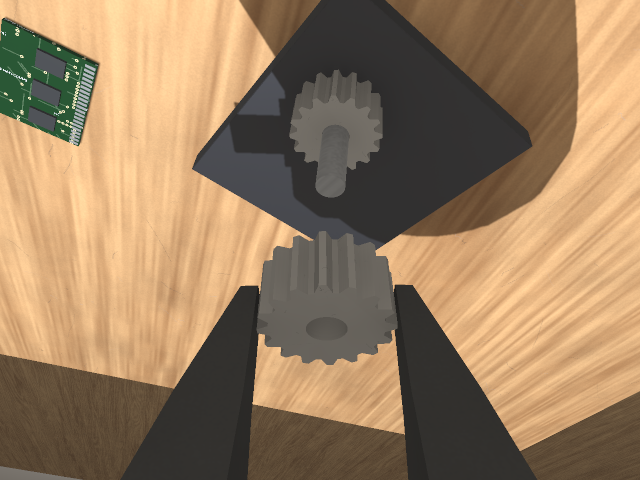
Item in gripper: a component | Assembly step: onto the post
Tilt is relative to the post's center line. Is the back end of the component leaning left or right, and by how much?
Right, 4°
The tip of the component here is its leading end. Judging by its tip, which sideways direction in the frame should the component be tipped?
Right
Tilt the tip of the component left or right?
Right
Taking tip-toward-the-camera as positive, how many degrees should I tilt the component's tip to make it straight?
3 degrees
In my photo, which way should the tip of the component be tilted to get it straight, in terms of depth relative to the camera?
Toward the camera
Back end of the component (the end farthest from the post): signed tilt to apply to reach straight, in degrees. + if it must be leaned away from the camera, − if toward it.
3°
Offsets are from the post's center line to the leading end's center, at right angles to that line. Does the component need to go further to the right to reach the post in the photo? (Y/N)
N
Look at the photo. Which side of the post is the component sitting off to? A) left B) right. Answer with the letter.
B
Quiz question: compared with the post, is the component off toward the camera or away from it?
Toward it
